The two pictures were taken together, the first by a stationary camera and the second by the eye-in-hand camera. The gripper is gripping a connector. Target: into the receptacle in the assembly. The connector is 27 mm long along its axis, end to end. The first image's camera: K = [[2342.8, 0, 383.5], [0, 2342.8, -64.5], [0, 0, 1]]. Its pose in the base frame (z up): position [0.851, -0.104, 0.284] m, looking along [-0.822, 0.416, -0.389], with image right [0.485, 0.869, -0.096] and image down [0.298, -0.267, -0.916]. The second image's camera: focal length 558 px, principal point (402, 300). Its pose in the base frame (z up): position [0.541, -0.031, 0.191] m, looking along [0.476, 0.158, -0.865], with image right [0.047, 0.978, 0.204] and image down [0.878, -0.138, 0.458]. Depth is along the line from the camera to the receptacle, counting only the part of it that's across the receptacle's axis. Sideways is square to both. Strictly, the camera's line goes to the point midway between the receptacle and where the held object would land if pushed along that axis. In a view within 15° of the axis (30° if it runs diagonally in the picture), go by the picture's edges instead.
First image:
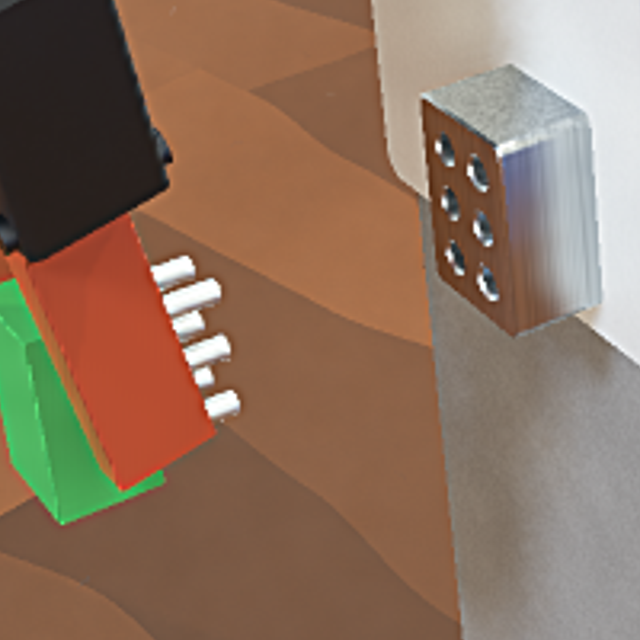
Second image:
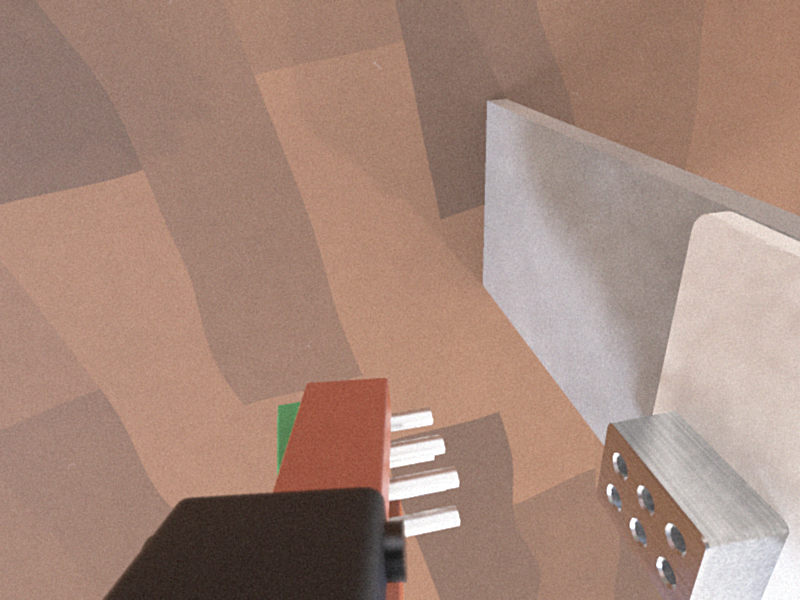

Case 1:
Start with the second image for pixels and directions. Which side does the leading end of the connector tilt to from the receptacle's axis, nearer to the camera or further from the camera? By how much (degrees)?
0°
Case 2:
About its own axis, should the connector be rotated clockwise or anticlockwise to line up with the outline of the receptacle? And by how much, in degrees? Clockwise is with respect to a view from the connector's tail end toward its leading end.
clockwise, 4°
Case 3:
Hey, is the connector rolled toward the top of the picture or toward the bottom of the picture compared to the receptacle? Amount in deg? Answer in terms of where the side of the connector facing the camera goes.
up, 4°
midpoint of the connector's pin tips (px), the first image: (211, 334)
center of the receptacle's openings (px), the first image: (466, 215)
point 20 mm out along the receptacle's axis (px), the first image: (328, 266)
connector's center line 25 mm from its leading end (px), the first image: (28, 403)
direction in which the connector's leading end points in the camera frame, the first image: [0.87, -0.27, 0.42]
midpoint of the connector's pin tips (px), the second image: (442, 462)
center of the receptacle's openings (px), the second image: (642, 517)
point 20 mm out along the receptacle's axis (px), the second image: (532, 540)
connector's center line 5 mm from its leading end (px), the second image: (414, 468)
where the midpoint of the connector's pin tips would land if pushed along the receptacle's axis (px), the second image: (617, 429)
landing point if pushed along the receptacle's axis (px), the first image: (431, 252)
